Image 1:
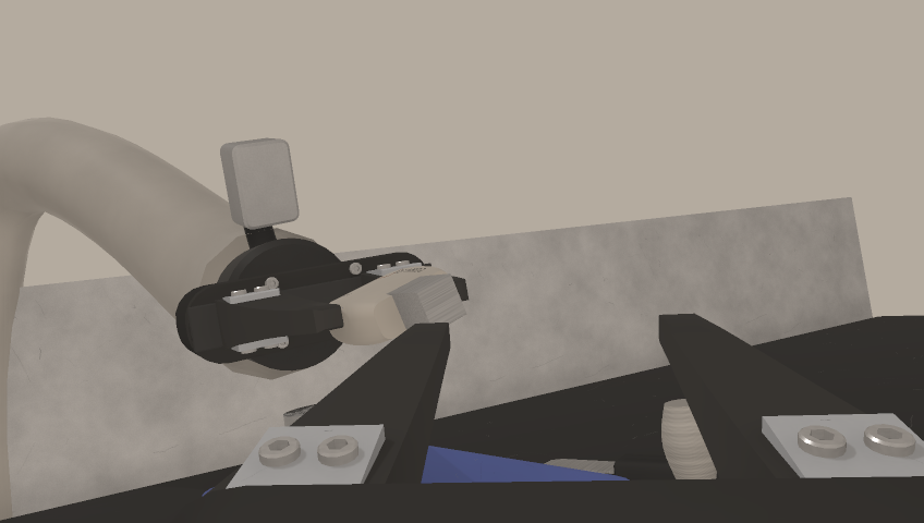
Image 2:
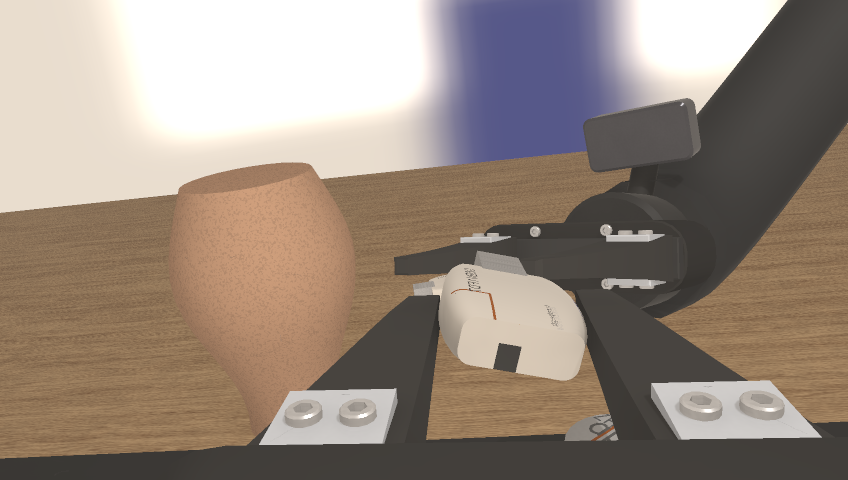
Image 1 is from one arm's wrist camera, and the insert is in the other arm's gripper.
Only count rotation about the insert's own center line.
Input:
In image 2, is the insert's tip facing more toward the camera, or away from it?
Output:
away
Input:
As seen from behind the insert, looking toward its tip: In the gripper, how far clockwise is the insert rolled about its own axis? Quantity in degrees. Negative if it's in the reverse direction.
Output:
14
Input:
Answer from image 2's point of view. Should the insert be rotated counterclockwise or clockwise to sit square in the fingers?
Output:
counterclockwise
